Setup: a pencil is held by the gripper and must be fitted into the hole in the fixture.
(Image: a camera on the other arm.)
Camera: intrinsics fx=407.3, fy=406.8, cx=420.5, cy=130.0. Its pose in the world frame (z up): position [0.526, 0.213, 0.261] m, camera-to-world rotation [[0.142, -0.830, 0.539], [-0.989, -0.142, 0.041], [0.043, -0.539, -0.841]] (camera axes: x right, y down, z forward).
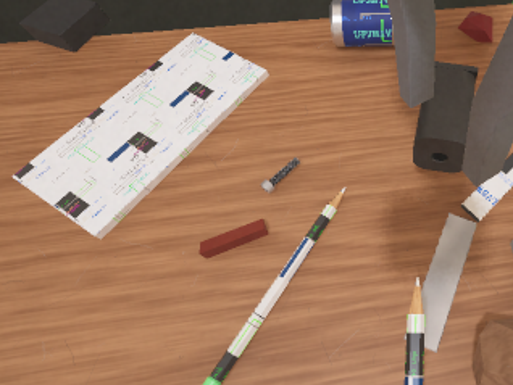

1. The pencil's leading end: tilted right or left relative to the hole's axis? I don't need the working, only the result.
left
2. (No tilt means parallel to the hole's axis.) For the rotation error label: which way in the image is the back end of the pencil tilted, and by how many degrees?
Right, 6.2°
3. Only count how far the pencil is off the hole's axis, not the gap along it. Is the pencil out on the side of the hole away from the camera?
No
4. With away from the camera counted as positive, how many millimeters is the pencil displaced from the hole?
-4.2 mm
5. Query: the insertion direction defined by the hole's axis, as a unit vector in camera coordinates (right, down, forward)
[0.14, -0.83, 0.54]
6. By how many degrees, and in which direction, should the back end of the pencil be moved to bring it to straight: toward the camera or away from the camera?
5.9°, toward the camera
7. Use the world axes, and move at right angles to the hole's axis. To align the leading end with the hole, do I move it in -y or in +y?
-y
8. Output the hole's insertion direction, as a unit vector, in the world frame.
[1.00, 0.00, 0.00]
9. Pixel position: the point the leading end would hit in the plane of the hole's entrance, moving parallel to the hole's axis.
(435, 153)
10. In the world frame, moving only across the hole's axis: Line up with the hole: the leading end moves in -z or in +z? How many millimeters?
4.2 mm -z
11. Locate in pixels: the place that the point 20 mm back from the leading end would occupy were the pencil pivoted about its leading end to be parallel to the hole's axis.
(411, 322)
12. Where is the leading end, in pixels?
(417, 277)
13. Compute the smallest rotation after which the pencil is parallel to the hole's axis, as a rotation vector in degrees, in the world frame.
[0, 6, -6]
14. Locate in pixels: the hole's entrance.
(439, 157)
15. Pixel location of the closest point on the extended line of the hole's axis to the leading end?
(422, 280)
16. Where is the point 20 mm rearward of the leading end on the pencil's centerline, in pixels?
(415, 323)
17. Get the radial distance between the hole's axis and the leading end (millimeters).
4.9
